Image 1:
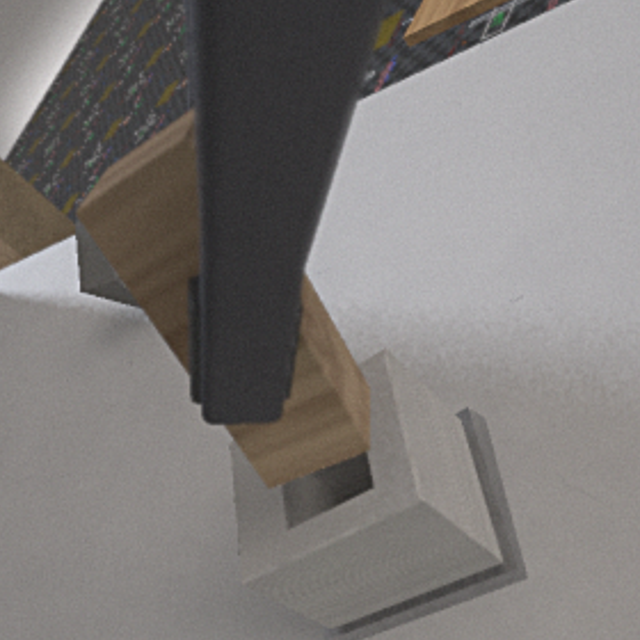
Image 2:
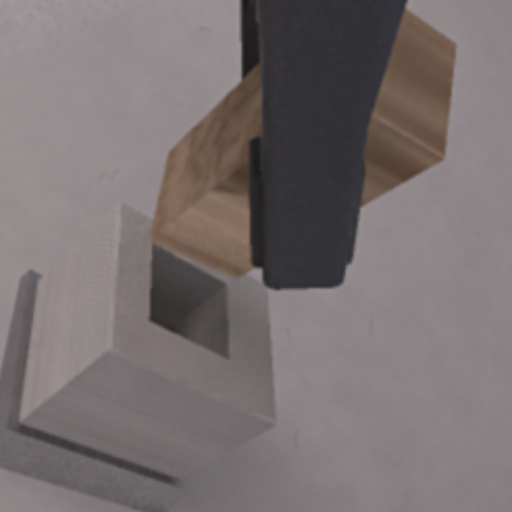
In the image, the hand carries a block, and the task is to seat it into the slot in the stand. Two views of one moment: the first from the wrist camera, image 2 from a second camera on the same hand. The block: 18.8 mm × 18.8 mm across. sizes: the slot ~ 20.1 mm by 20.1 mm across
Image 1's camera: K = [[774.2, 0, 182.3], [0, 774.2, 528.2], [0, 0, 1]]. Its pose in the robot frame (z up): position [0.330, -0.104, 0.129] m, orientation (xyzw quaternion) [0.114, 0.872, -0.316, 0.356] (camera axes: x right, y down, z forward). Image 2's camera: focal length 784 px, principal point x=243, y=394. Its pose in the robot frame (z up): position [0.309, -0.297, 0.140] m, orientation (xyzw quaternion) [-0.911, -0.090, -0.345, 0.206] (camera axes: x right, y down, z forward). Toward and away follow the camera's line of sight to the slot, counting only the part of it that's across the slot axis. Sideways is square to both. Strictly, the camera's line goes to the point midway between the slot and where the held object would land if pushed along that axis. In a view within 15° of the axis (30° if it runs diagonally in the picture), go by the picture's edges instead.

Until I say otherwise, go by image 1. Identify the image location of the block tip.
x=320, y=438

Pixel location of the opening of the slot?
x=322, y=467

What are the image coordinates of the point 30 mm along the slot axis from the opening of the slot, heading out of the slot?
x=222, y=396

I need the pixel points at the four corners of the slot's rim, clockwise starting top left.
x=277, y=450, x=357, y=405, x=374, y=487, x=287, y=530

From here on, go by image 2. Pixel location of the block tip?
x=202, y=216

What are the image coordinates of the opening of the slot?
x=190, y=301

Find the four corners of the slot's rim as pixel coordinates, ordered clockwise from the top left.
x=152, y=242, x=227, y=283, x=229, y=360, x=149, y=321

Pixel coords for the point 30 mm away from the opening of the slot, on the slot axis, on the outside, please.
x=295, y=218

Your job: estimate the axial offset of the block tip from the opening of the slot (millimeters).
14.8

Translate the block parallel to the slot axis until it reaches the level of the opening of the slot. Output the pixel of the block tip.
x=155, y=258

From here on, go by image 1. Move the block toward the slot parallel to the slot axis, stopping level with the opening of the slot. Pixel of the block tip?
x=366, y=473

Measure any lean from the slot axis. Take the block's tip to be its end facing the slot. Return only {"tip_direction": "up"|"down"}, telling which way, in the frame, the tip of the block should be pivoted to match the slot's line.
{"tip_direction": "up"}

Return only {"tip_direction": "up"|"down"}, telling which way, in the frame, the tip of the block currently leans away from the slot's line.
{"tip_direction": "down"}

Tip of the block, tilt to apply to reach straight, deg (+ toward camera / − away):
-12°

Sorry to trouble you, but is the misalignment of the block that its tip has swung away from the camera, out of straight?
No

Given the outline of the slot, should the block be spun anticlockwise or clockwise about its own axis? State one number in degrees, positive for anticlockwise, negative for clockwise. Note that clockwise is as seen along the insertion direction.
0

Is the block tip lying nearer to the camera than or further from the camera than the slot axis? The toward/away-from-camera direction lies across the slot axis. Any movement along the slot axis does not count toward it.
nearer

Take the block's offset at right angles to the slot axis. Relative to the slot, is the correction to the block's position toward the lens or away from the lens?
Away from the lens

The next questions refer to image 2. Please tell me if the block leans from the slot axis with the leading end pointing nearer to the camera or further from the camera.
further
